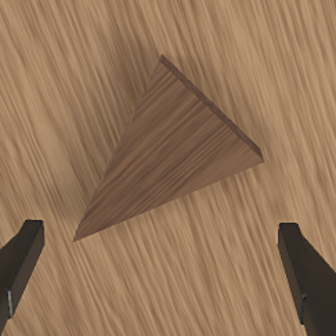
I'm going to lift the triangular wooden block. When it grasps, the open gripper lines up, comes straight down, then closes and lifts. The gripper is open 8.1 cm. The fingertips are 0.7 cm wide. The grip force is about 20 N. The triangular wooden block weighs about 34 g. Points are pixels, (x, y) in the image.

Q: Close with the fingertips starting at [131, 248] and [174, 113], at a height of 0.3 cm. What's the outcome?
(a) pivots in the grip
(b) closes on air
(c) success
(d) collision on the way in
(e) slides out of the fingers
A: d
